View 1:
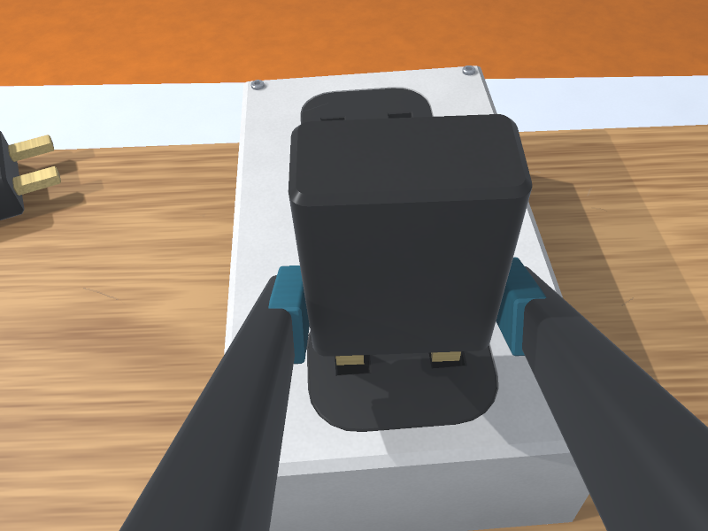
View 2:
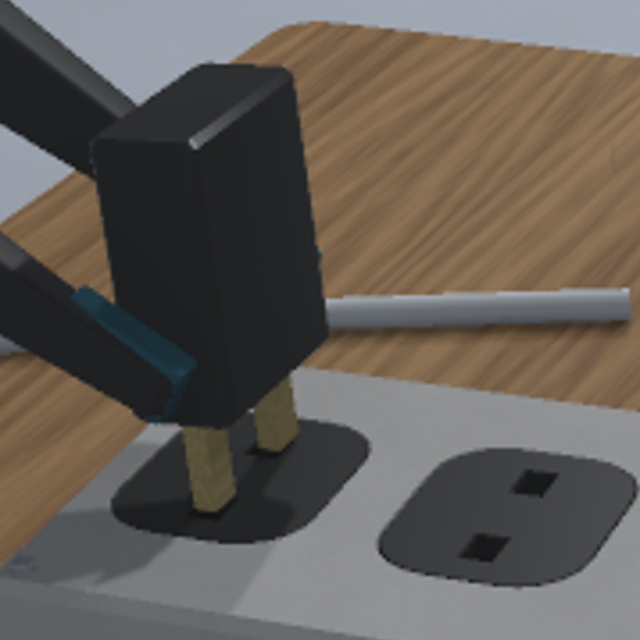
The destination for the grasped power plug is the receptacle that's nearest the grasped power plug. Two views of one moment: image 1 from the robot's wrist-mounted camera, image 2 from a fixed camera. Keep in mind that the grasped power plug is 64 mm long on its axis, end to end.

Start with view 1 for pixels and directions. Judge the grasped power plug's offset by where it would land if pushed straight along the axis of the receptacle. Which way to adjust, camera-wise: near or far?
Near.
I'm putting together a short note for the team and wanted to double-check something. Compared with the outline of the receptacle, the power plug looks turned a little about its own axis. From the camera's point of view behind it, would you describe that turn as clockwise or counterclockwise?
Clockwise
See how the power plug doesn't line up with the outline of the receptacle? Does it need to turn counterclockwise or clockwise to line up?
counterclockwise
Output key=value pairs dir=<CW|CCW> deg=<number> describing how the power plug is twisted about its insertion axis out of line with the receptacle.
dir=CW deg=3
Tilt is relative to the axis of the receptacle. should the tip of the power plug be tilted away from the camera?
no
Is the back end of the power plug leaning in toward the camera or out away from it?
toward
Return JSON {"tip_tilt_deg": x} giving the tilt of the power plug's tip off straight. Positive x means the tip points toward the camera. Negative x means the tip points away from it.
{"tip_tilt_deg": -4}
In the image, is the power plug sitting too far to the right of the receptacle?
No
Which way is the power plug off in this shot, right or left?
It's off to the left.
